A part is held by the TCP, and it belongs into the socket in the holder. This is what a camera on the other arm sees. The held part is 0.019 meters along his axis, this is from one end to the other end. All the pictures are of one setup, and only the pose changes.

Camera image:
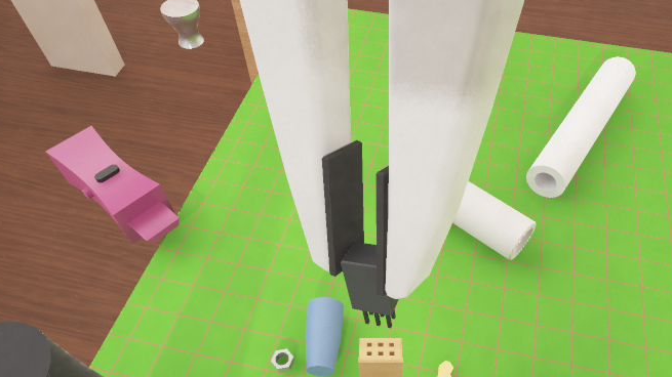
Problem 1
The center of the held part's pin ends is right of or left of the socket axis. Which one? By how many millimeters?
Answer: 0.0 mm
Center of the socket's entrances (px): (380, 348)
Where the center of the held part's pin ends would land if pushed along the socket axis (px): (380, 348)
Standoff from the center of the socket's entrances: 9.2 mm

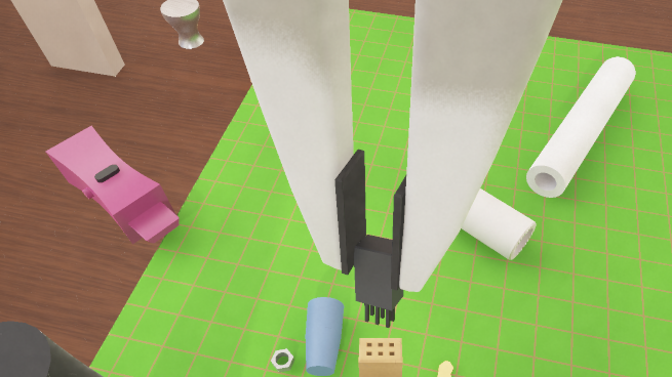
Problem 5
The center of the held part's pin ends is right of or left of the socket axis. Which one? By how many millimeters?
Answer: Left, 0.1 mm
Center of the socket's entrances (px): (380, 348)
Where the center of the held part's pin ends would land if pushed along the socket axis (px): (380, 339)
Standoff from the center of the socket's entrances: 6.3 mm

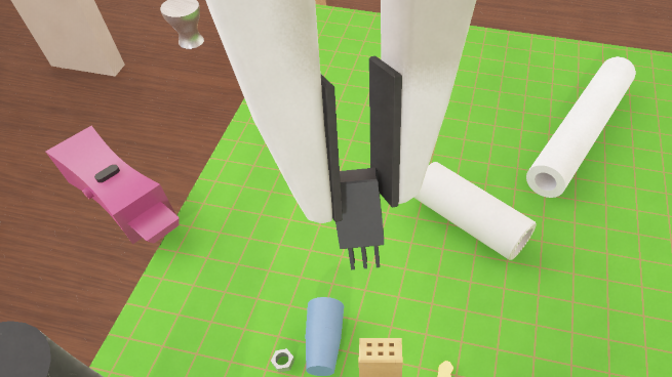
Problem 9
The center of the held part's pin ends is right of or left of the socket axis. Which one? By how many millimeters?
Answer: Left, 3.0 mm
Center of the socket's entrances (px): (380, 348)
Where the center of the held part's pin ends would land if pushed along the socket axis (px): (367, 338)
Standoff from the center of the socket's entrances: 22.2 mm
